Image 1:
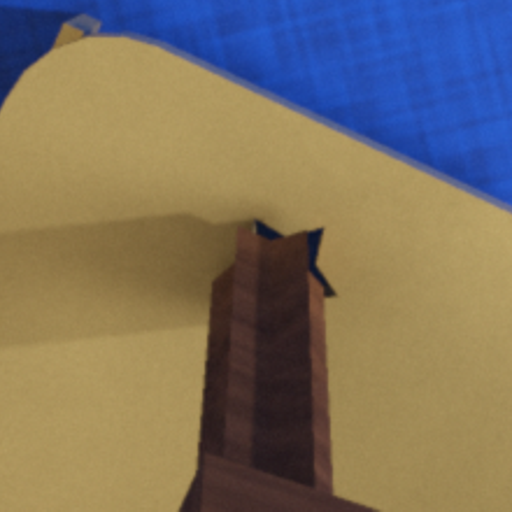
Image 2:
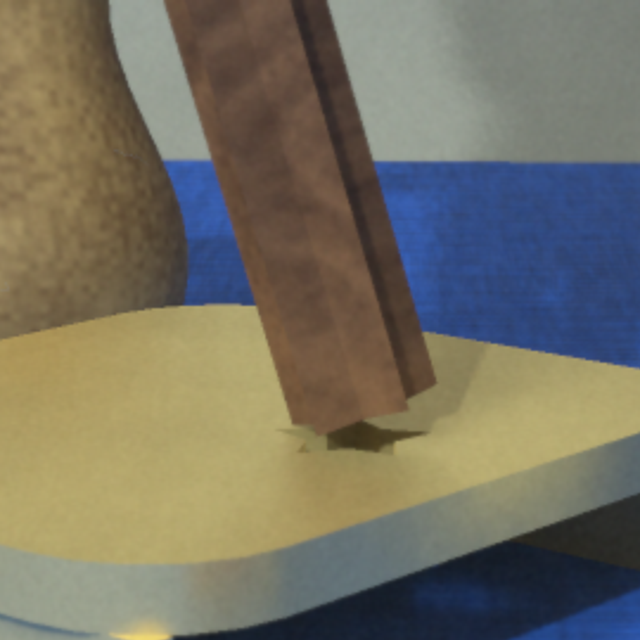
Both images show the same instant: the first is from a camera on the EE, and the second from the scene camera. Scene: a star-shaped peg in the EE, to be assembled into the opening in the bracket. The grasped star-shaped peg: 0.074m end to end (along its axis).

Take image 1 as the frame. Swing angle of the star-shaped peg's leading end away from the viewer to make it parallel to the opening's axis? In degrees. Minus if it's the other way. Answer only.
16
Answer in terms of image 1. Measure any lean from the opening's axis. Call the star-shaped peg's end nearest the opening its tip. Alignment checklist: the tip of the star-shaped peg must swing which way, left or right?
right
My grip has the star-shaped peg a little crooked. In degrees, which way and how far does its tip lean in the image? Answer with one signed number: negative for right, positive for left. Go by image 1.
5°
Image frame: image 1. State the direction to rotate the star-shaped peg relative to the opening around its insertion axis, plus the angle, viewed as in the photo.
clockwise, 3°
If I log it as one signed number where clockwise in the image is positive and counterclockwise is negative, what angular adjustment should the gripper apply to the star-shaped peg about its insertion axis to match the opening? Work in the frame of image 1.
3°
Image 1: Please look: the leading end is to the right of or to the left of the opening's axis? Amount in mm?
2 mm left
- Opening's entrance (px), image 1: (283, 270)
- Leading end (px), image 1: (269, 269)
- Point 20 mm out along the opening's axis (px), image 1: (275, 316)
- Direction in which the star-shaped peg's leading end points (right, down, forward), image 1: [0.00, -0.33, 0.94]
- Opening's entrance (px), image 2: (351, 437)
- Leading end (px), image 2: (364, 410)
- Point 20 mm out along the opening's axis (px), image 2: (353, 231)
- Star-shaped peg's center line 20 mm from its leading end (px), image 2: (305, 211)
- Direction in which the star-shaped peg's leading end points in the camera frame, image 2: [0.29, 0.91, 0.29]
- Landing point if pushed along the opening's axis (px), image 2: (364, 433)
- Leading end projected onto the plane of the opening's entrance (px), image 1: (270, 264)
